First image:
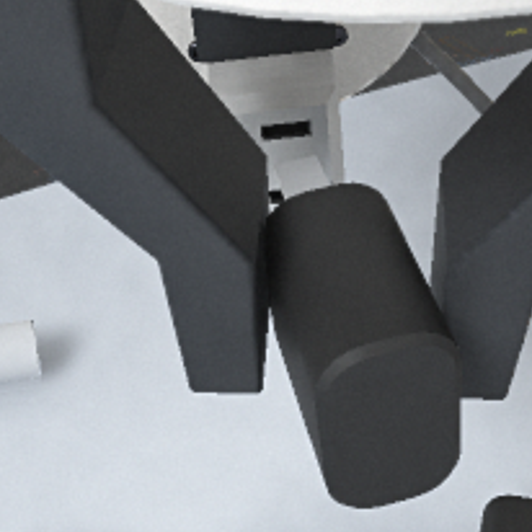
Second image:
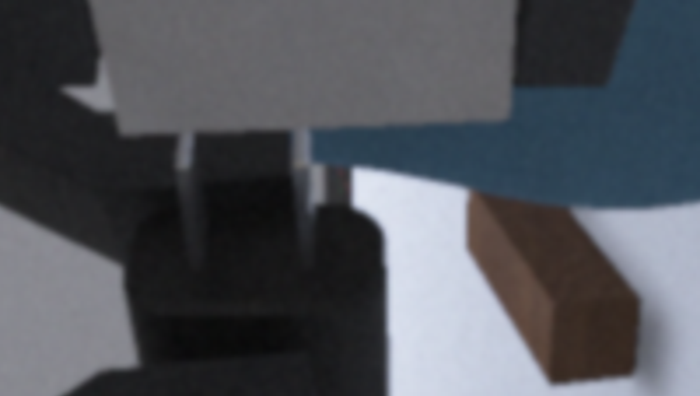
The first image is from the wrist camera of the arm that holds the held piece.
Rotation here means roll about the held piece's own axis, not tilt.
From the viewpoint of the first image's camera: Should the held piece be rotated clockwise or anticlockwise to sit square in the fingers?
Clockwise
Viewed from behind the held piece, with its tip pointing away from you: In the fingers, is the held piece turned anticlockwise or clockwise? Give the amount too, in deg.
Anticlockwise, 5°
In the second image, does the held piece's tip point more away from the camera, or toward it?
Toward
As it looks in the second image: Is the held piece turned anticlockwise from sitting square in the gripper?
No
